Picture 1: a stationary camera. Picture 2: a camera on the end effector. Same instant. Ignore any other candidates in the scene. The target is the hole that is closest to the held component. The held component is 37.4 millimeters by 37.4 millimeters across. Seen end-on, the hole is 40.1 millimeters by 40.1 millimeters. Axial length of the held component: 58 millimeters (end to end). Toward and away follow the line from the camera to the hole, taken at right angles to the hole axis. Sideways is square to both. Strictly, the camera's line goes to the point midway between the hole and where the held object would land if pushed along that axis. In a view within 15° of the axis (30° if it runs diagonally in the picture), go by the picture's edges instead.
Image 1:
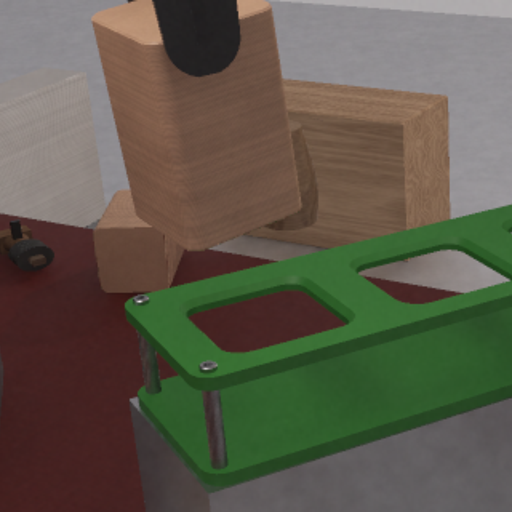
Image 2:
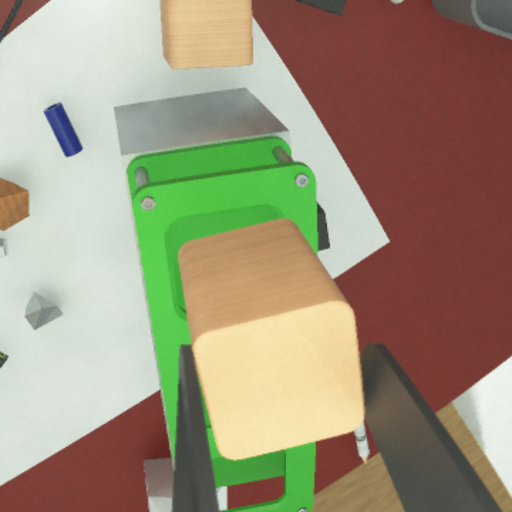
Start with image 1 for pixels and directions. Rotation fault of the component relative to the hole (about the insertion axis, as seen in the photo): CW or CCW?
CCW
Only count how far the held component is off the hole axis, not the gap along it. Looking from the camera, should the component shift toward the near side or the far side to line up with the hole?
Far side
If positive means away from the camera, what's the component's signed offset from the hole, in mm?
-4.3 mm
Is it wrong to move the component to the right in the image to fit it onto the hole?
No
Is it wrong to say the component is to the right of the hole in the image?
Yes
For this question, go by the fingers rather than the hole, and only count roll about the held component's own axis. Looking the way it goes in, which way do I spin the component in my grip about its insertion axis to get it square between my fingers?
Clockwise
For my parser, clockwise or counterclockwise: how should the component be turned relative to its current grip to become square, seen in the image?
clockwise
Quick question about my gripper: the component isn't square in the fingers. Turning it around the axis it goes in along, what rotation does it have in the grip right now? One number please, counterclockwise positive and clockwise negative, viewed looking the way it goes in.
15.2°
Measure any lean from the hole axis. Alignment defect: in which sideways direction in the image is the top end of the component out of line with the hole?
Left
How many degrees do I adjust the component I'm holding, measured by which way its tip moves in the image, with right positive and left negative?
-4.2°
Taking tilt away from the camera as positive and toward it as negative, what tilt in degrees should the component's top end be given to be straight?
+5.0°
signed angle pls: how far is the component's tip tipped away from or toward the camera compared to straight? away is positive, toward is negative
+5.0°
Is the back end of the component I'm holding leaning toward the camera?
Yes.
